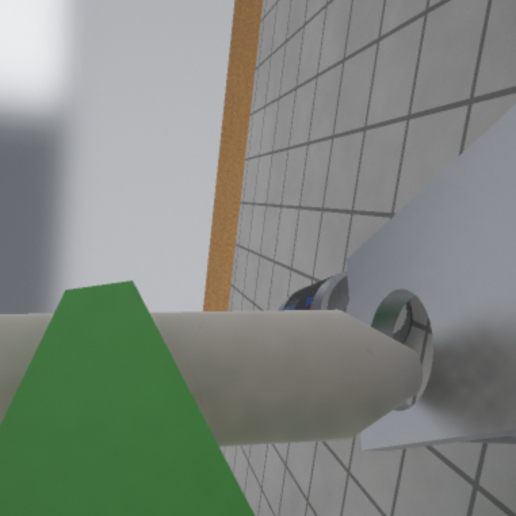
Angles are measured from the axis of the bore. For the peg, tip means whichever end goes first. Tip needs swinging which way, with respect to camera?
Toward the camera.
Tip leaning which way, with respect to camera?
Away from the camera.
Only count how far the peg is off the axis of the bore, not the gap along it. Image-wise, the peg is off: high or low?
Low
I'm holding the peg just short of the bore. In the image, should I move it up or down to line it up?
up
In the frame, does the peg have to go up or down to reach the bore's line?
It has to go up in the frame.
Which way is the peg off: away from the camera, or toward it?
toward
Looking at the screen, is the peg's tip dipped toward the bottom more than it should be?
No
